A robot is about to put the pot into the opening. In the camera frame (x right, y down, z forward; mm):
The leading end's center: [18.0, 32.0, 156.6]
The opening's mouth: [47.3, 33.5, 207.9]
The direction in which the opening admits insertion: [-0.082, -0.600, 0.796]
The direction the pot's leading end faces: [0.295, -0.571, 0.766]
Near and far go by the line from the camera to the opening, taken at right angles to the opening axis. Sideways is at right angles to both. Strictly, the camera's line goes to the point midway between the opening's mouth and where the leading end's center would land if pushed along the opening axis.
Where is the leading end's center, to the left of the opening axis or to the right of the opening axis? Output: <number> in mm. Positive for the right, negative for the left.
-21.3
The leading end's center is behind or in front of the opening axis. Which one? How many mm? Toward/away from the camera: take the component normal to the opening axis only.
40.3 mm in front
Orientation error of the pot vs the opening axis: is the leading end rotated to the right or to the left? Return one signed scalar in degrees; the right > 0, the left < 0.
21
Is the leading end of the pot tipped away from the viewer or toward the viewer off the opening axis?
Away
